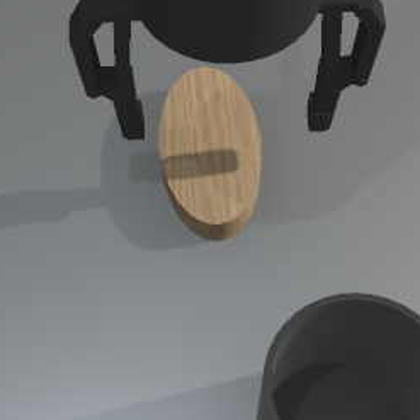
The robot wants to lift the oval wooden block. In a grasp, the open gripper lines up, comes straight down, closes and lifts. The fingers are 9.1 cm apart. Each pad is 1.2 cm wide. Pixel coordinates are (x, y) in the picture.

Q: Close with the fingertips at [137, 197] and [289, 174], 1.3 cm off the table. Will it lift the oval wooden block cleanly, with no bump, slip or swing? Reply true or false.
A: true
